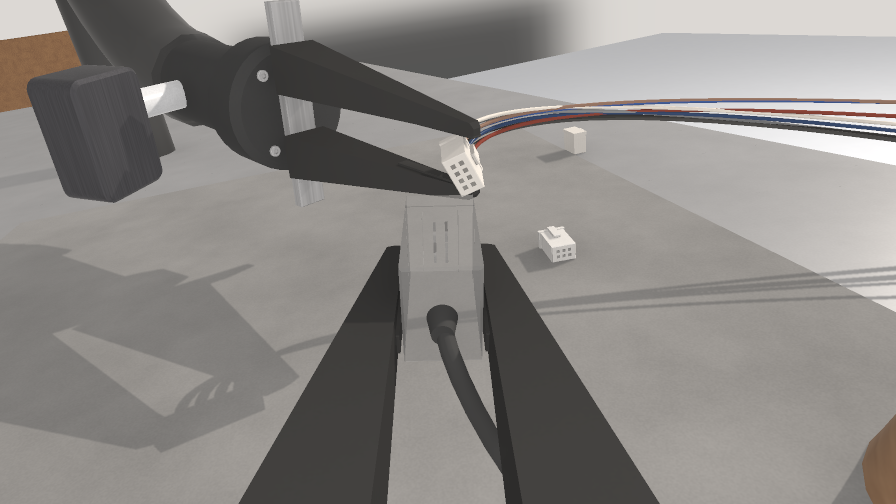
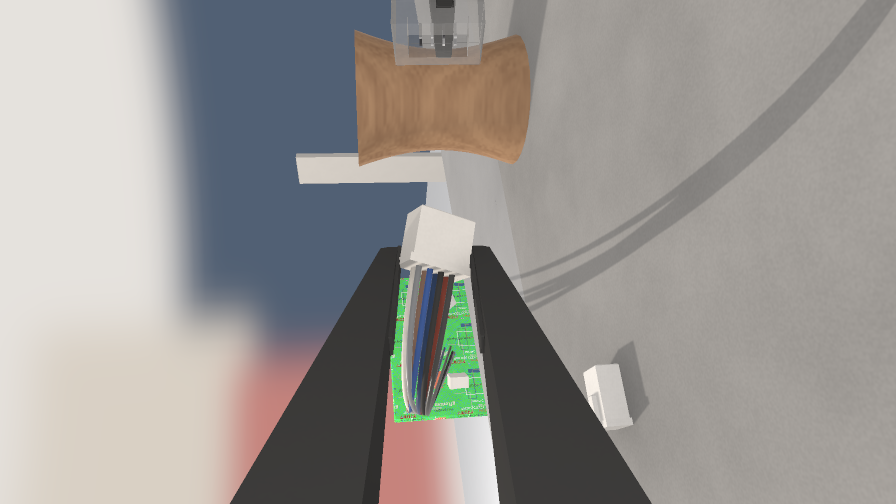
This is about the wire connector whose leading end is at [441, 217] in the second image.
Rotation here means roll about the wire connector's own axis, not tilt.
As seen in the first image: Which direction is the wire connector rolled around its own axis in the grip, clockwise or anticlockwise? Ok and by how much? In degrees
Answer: Anticlockwise, 27°
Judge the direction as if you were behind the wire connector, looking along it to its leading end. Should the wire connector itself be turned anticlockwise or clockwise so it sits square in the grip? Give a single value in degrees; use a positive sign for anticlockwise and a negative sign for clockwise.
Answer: +27
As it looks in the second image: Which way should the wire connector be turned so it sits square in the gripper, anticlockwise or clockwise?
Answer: Anticlockwise
